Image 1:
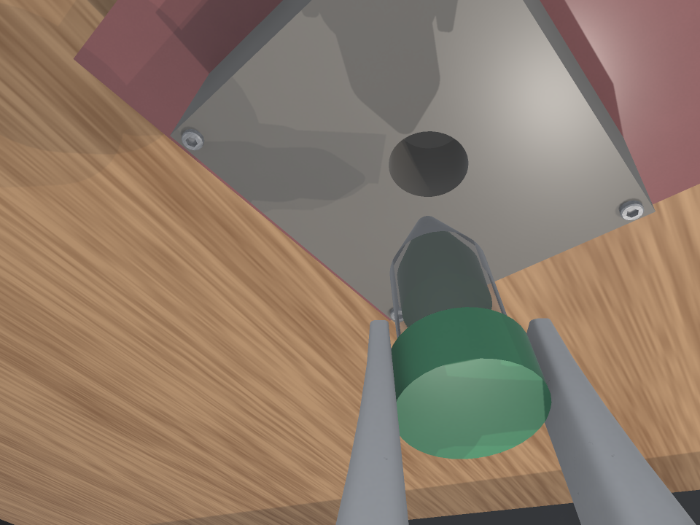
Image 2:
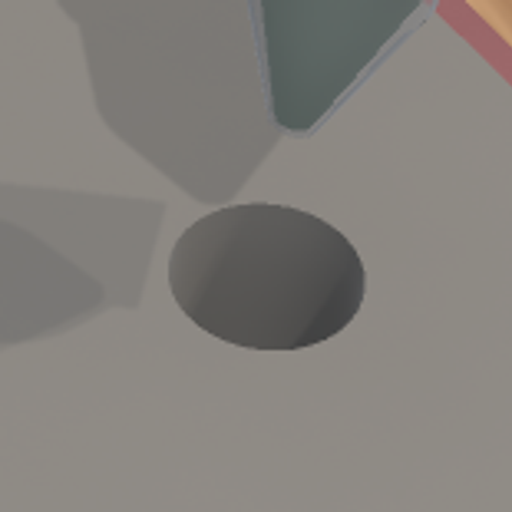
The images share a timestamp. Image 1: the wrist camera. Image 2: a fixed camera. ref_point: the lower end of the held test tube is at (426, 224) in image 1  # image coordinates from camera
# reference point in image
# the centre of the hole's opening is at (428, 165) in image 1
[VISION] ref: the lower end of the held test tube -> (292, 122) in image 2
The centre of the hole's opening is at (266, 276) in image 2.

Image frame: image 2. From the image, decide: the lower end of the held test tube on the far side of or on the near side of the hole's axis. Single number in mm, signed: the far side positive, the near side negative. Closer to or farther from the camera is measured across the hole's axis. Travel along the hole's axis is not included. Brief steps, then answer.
Image 2: tip at (292, 122), hole at (266, 276)
Image 1: tip at (426, 224), hole at (428, 165)
Let g be the gap along the axis, d the offset away from image 2's camera, and s the offset to the right in image 2
s ≈ 0.1 mm
In image 2 it looks 18.5 mm out along the axis: 0.68 g + 0.73 d = 18.5
In image 1 it looks 16.2 mm out along the axis: 0.58 g - 0.81 d + 0.09 s = 16.2
Solving: g = 27.5 mm, d = -0.3 mm
Final answer: -0.3
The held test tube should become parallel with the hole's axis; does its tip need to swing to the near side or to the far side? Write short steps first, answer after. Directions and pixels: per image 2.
Tip at (292, 122)
10 mm back along its center line: (313, 55)
If it were straight, that would be at (302, 62)
The difference has a component of 10.1 px to the far side
At about 6.01 px/mm, that's 10.1 / 6.01 = 1.7 mm
Its tail end leans asin(1.7 / 10) = 10° that way, so its tip points to the near side
Final answer: far side
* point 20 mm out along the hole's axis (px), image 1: (427, 206)
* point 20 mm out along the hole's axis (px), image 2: (284, 163)
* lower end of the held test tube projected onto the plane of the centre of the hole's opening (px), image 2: (267, 278)
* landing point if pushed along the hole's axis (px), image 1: (428, 166)
